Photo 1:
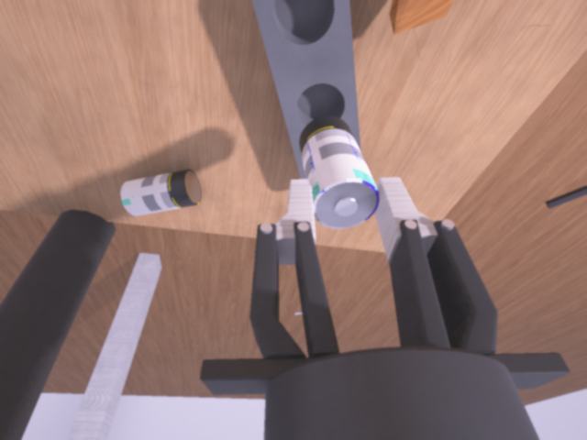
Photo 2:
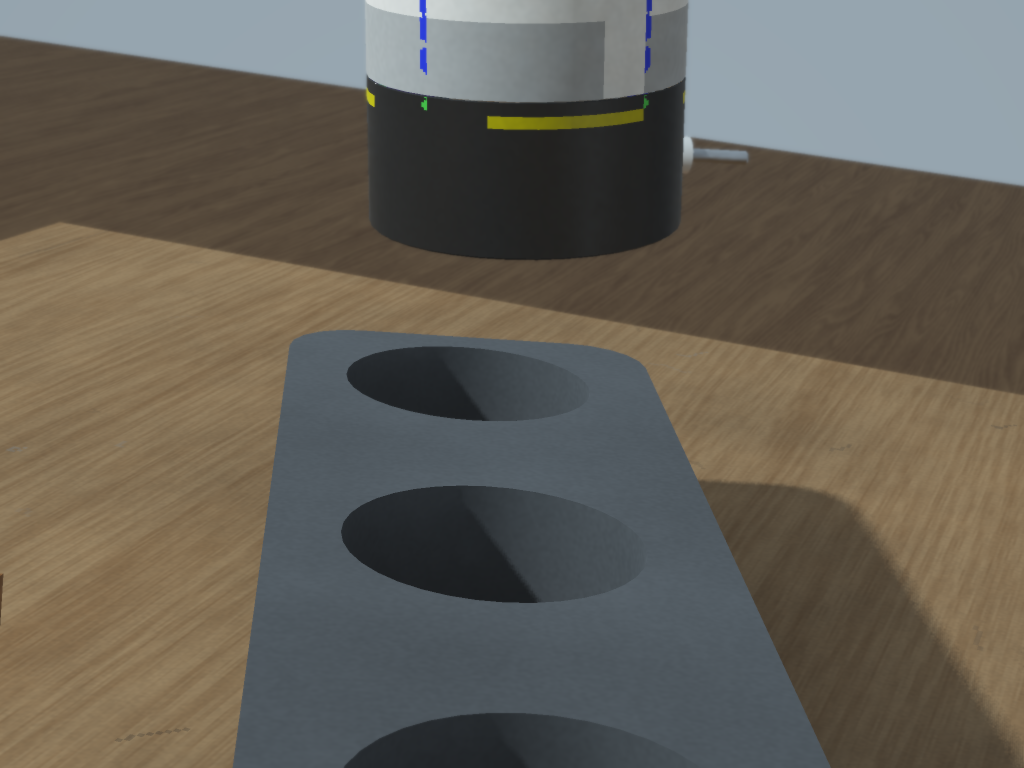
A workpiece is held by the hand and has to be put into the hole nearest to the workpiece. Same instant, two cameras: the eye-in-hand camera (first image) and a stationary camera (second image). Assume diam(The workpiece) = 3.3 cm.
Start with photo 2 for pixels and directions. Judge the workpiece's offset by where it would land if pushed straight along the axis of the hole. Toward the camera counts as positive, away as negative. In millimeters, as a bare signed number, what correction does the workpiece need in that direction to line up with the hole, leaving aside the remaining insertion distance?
3.2
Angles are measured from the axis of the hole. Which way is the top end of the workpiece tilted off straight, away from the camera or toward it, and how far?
Toward the camera, 2 degrees
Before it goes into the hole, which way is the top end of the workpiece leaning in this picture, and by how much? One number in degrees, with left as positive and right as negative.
5°
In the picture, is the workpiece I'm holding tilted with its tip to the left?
No
